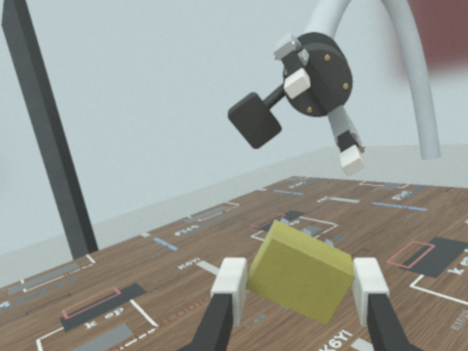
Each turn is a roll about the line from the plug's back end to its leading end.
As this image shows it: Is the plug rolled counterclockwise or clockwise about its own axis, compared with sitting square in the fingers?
Clockwise

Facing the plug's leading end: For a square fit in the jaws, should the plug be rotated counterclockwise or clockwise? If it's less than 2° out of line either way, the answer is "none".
Clockwise

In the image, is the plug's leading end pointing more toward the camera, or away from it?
Away

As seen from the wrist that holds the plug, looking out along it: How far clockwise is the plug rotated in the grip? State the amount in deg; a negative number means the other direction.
27
